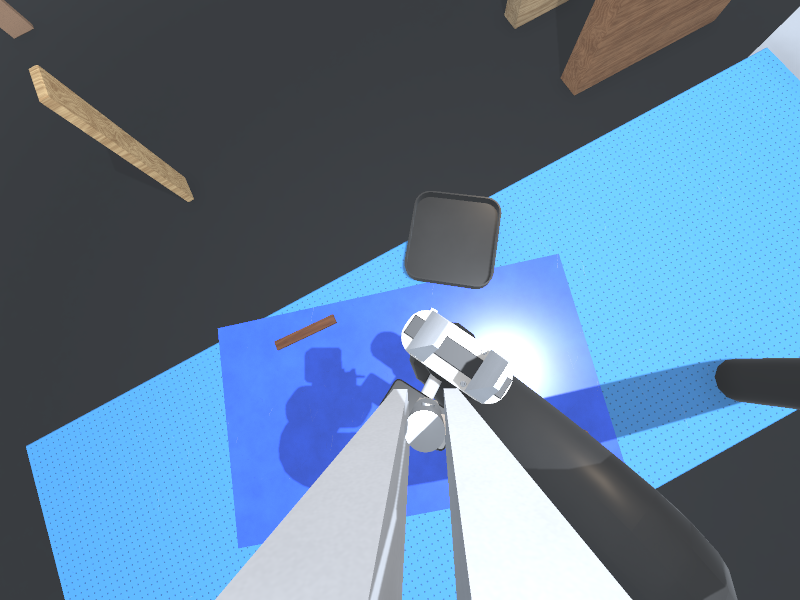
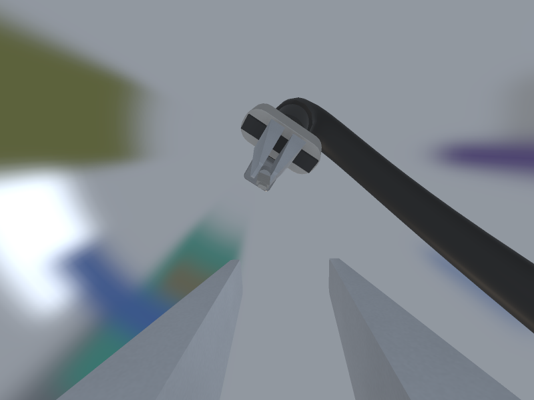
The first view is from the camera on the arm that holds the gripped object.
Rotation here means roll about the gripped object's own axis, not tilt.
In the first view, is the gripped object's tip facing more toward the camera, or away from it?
away
